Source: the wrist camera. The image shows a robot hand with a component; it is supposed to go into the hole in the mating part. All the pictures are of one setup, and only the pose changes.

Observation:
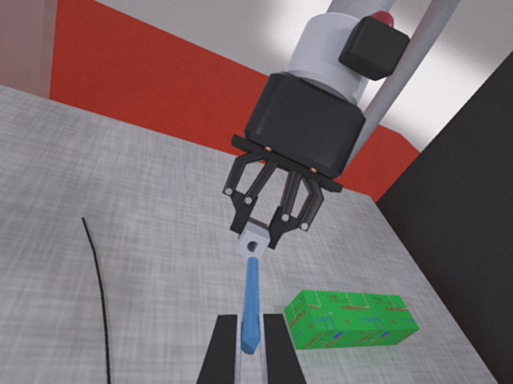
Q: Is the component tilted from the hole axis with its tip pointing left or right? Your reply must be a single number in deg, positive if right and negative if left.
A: 0

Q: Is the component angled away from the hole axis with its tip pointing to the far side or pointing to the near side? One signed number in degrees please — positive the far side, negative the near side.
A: 0

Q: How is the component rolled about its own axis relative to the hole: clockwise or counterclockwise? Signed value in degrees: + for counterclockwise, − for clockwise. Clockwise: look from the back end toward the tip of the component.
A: 0

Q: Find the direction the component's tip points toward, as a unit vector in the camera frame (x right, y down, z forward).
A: [0.00, -0.12, 0.99]

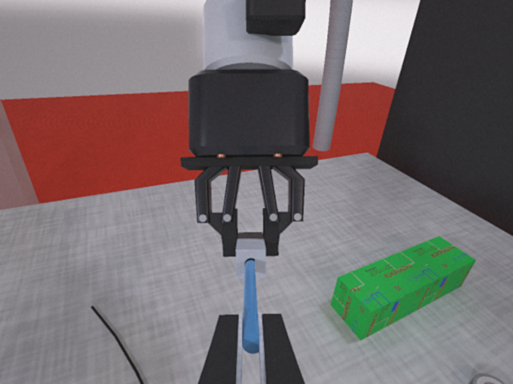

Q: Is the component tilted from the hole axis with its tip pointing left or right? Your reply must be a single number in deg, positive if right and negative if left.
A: 0

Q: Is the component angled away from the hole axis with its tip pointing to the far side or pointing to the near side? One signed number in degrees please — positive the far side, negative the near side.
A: 0

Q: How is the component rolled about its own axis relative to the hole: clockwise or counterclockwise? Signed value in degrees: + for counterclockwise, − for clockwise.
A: 0

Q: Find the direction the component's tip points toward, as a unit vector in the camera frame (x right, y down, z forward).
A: [-0.02, -0.09, 1.00]

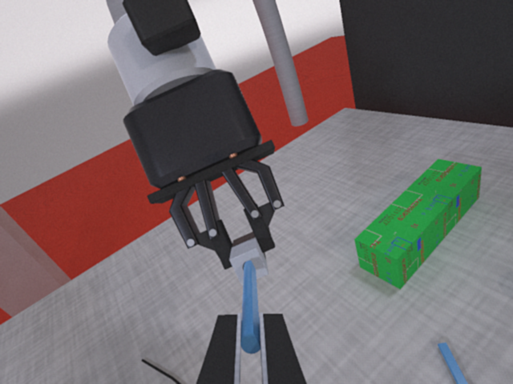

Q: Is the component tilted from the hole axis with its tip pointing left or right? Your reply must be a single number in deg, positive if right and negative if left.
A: 0

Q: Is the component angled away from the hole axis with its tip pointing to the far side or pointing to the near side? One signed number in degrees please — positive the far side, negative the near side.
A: 0

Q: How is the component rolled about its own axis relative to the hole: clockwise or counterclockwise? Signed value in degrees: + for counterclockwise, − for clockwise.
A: 2

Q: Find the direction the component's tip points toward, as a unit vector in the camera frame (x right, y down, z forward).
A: [-0.02, -0.09, 1.00]

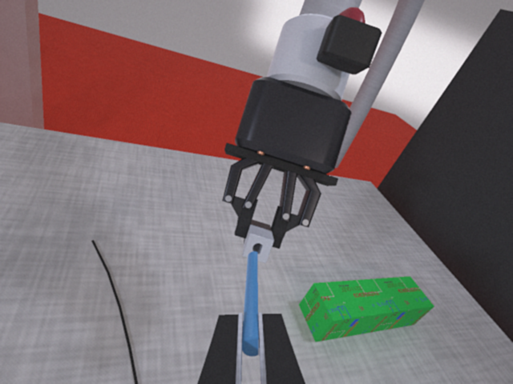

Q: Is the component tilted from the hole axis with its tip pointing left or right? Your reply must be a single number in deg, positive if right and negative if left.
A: 1

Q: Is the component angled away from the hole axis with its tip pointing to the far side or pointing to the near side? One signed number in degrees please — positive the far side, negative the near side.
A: -3

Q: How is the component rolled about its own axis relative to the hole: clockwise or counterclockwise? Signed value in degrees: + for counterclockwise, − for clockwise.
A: 18

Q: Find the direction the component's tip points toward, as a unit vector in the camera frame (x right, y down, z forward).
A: [0.00, -0.18, 0.98]

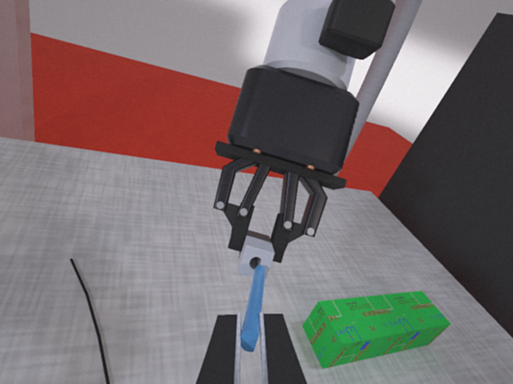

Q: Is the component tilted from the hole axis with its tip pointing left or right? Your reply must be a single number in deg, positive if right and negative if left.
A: 5

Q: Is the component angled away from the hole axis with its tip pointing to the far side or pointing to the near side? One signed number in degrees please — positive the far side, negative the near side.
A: 3

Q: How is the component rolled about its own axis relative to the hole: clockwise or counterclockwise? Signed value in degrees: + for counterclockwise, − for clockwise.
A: -1

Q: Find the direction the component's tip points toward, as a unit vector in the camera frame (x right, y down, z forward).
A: [0.06, -0.04, 1.00]
